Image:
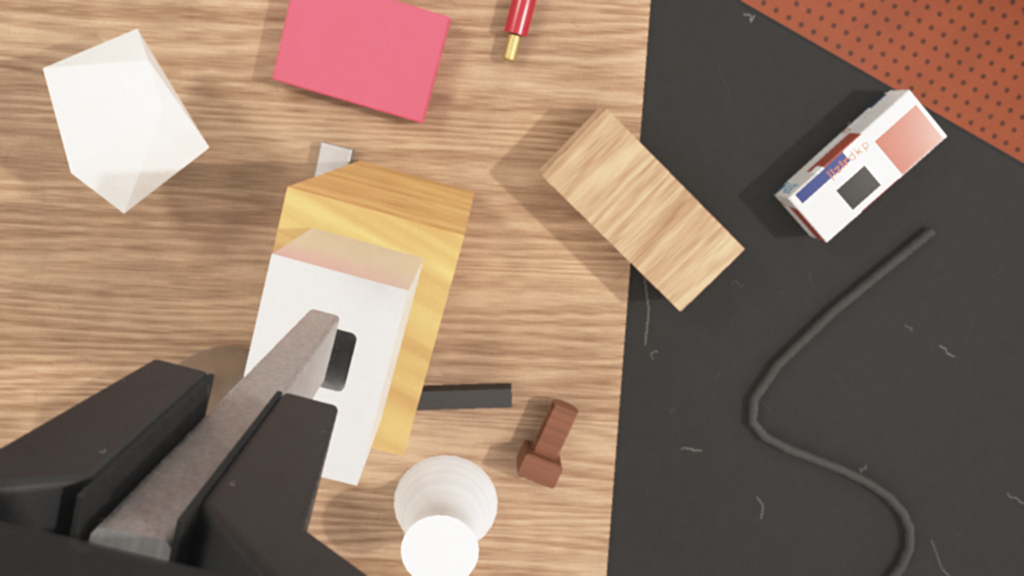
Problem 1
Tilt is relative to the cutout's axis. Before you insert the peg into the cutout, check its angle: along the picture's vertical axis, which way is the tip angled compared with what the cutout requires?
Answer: Down

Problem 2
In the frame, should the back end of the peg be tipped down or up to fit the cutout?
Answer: down

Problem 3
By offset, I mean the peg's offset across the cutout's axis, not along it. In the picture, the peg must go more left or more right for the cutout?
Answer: More left

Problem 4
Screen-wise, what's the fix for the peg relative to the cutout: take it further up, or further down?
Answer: Take it further down on the screen.

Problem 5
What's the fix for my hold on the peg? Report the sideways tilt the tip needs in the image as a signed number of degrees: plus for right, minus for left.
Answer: 3°

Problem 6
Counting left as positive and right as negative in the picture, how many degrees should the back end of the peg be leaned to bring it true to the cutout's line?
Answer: 3°
